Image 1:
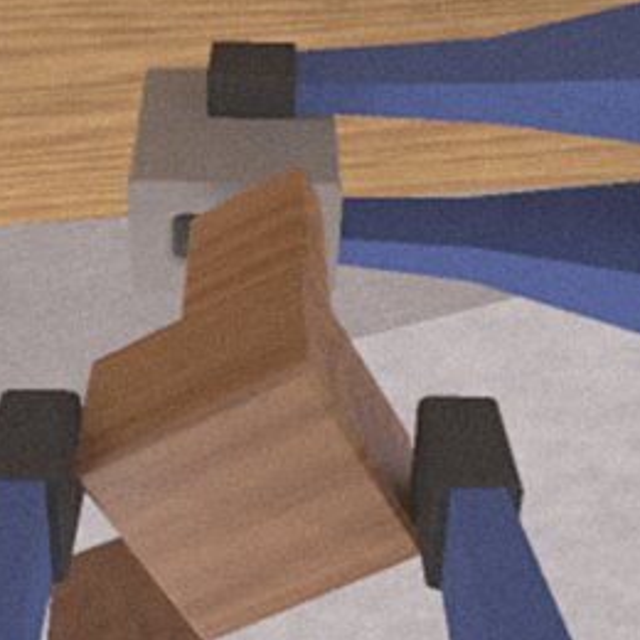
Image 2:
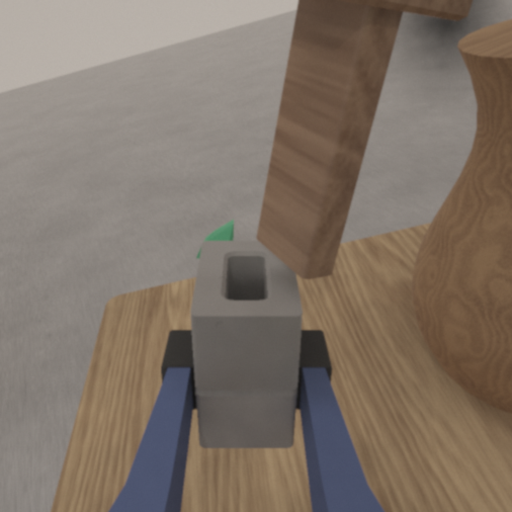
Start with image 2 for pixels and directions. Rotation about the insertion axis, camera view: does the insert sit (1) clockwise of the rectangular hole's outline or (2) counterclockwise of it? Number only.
2
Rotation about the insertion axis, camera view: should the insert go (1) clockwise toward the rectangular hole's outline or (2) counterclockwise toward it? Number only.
1
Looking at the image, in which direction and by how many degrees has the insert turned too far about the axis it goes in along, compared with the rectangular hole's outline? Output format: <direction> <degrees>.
counterclockwise 30
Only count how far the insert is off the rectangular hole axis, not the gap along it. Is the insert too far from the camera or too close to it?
Too close to the camera, by 3.2 mm.
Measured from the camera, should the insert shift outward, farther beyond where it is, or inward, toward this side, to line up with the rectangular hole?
Outward
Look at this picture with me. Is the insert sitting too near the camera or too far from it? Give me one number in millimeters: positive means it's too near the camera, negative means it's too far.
+3.2 mm
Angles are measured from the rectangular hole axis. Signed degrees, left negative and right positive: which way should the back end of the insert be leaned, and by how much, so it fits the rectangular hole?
-9°
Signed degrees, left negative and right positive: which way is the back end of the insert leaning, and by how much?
+9°
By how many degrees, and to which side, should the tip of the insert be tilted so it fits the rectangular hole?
9° to the right
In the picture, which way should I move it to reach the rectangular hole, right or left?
left
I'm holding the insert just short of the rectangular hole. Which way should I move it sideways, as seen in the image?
Left.
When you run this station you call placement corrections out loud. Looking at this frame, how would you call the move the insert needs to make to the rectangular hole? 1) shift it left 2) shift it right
1
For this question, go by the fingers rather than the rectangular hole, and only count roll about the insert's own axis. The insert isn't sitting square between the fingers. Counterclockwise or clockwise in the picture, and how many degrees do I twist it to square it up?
Clockwise, 30°
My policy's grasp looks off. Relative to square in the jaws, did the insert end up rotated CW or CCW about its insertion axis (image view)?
CCW
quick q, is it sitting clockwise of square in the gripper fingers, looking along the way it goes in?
no
